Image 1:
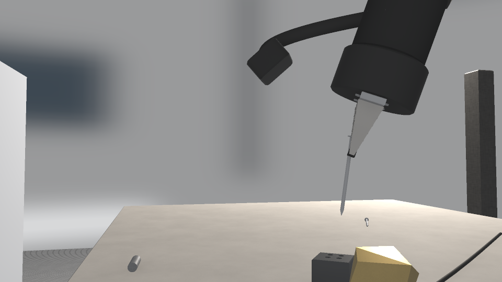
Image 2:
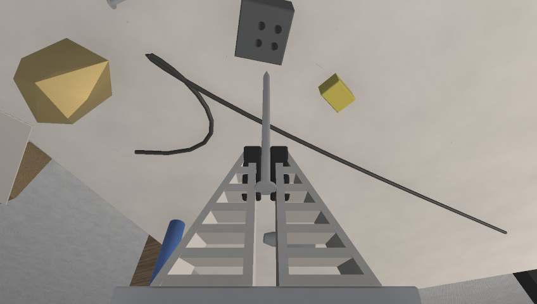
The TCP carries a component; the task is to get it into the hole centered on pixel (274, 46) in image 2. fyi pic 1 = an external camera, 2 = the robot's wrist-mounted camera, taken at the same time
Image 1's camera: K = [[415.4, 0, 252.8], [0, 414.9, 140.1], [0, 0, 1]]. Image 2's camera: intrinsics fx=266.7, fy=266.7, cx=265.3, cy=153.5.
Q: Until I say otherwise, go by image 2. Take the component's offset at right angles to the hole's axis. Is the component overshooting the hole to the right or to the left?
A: left

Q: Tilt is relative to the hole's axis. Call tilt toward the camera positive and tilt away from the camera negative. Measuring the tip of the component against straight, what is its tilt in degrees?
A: +8.0°

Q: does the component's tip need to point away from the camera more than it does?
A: yes
